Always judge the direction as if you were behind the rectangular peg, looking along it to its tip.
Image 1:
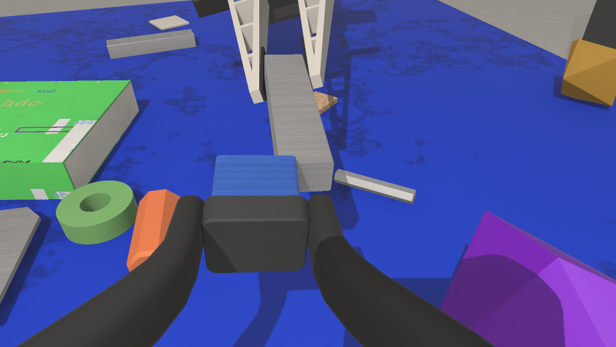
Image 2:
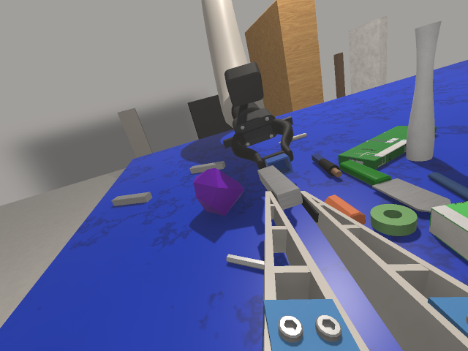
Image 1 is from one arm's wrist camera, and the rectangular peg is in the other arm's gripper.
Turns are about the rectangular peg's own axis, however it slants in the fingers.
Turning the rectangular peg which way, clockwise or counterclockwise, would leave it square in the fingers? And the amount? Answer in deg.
clockwise, 17 deg
